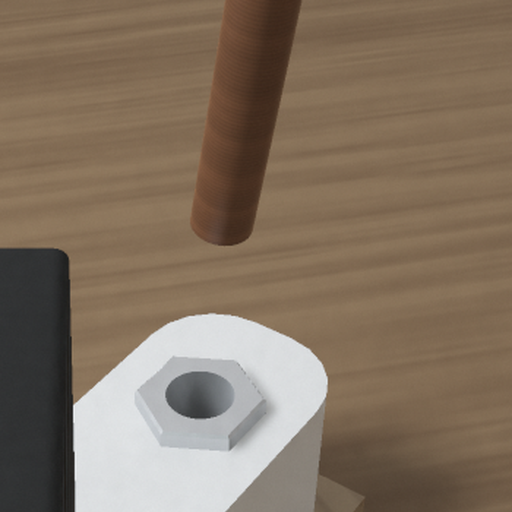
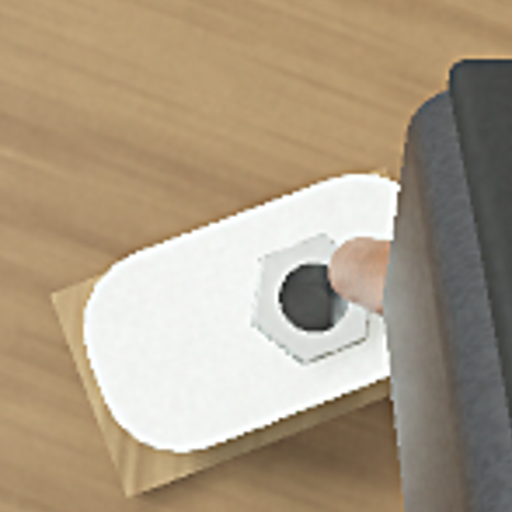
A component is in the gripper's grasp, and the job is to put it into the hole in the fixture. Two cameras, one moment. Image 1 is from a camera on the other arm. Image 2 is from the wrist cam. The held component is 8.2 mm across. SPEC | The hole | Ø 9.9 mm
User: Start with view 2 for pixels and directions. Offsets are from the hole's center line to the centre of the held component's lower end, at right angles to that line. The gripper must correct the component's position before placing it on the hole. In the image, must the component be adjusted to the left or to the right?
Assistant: To the left
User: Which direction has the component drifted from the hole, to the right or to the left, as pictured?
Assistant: It has drifted to the right.
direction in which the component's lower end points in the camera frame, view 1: [-0.06, 0.63, 0.77]
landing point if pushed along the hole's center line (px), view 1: (217, 387)
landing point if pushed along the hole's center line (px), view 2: (334, 298)
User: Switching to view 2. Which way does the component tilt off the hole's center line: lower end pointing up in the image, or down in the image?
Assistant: up
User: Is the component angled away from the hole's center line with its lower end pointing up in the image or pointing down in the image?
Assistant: up
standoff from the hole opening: 28.9 mm
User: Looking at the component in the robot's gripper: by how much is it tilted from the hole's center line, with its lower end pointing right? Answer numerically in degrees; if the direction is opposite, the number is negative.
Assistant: -1
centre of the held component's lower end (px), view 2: (362, 270)
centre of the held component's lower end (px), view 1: (221, 223)
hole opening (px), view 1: (200, 394)
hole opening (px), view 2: (314, 297)
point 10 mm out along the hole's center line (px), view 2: (321, 289)
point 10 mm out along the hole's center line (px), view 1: (200, 342)
